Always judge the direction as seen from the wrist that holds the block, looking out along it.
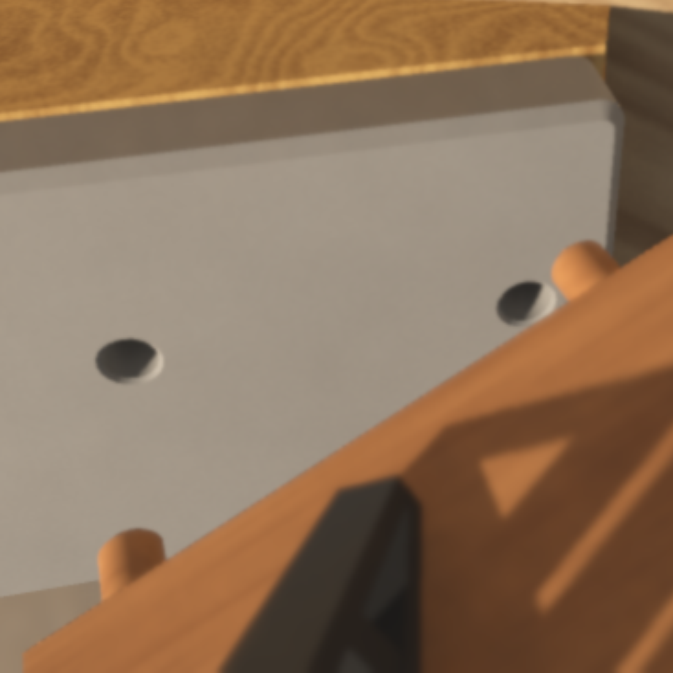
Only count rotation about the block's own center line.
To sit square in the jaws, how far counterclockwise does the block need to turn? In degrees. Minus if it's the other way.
-1.4
